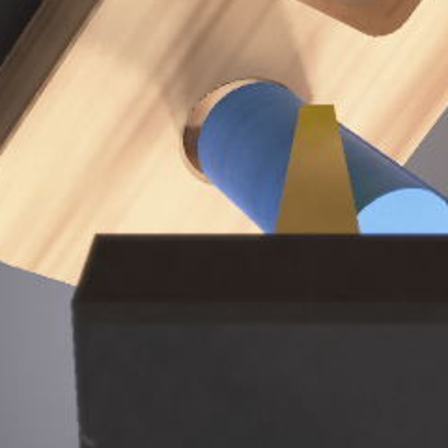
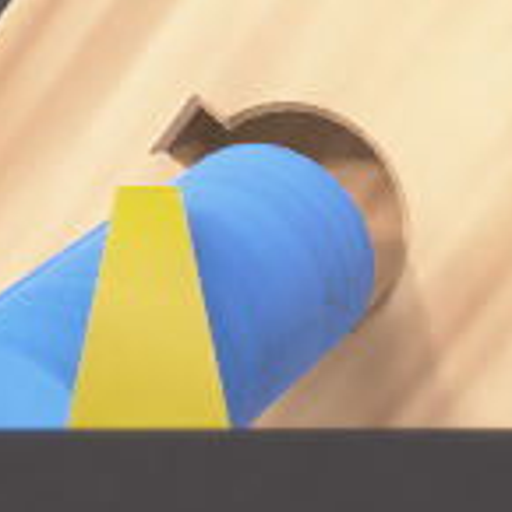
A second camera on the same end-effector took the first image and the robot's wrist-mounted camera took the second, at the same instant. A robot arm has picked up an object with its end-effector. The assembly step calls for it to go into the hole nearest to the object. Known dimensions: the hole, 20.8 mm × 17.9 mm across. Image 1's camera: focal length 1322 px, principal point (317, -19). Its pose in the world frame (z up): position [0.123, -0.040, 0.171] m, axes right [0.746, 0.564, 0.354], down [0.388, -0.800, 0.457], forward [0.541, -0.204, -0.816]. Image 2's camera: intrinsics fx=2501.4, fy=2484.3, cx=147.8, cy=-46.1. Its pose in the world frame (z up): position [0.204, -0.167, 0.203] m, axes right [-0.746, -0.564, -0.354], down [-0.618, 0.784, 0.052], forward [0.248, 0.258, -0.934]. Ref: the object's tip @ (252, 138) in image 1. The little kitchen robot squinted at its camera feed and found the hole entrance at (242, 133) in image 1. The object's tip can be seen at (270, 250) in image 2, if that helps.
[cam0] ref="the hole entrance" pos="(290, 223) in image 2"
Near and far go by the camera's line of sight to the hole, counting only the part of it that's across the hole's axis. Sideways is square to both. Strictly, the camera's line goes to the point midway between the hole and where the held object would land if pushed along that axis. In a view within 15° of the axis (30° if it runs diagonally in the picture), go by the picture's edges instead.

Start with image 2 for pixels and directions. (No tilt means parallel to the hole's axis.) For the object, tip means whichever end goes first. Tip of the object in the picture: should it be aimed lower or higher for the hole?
lower
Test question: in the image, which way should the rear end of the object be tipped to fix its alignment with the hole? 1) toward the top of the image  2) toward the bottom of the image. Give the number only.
1
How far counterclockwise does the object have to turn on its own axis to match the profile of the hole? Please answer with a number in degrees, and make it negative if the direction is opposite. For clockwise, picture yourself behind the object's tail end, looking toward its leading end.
-32
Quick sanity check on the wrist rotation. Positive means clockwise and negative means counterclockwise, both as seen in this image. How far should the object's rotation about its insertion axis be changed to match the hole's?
32°
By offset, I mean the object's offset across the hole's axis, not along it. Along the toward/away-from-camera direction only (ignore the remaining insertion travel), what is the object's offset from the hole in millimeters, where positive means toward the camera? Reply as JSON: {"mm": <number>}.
{"mm": -1.1}
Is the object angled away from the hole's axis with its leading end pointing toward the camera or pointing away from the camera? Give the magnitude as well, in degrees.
Toward, 12 degrees
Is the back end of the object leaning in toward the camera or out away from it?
away
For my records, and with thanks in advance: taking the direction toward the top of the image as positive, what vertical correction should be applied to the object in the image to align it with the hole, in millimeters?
+1.1 mm
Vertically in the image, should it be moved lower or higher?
Higher
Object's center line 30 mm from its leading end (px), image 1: (353, 220)
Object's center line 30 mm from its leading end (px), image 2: (80, 403)
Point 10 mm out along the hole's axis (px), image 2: (250, 244)
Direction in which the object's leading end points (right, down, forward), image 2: [0.47, -0.25, 0.85]
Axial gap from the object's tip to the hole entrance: 3.9 mm
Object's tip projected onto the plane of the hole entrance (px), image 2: (285, 242)
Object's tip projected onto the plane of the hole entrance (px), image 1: (244, 124)
